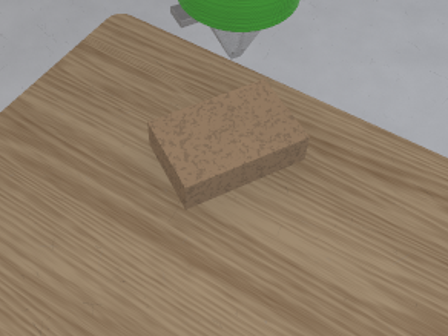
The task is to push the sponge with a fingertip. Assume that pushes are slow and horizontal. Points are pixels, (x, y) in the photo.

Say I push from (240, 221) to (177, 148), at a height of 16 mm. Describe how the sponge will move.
It slides, and turns clockwise by about 35° (seen from above).
